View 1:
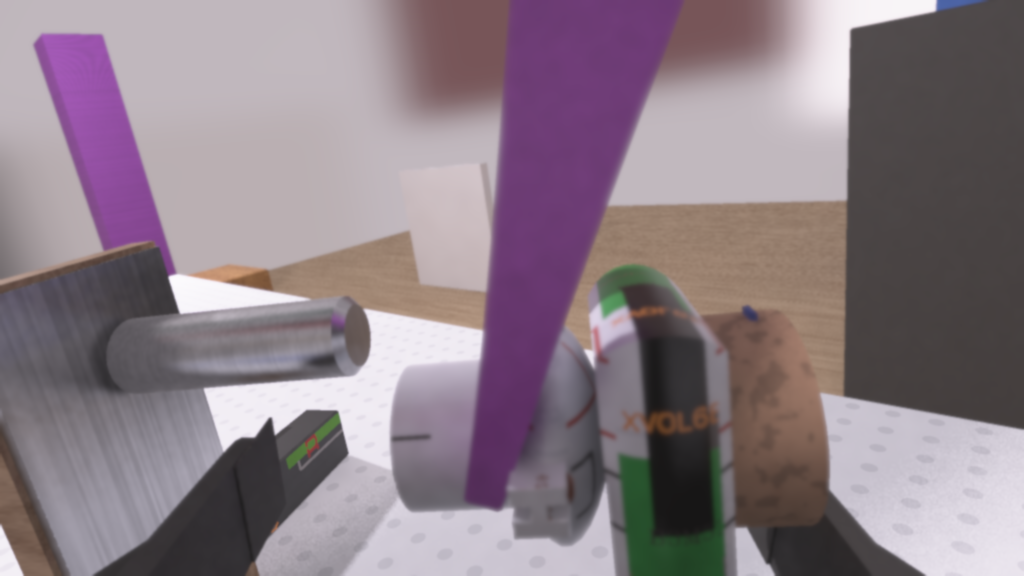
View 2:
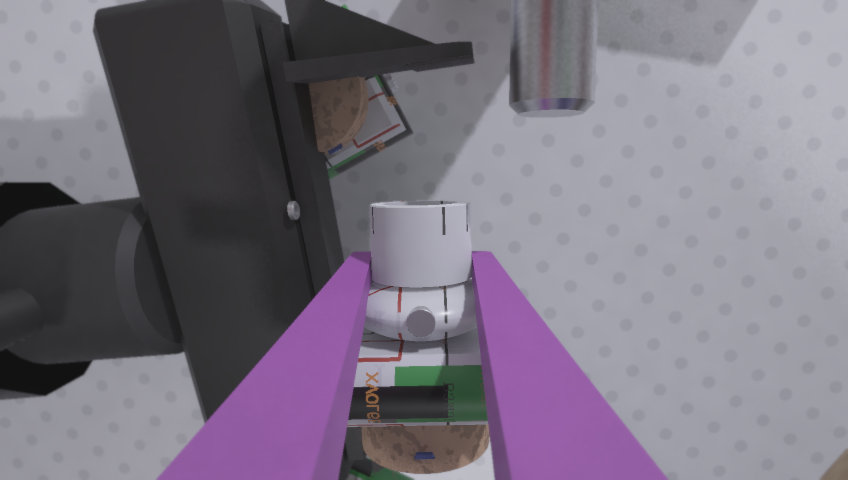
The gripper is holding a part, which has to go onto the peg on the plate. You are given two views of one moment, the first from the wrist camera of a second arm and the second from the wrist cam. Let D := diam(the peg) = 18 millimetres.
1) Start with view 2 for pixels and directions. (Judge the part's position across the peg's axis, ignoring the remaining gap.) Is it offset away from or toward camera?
Away

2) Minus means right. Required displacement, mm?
-29 mm
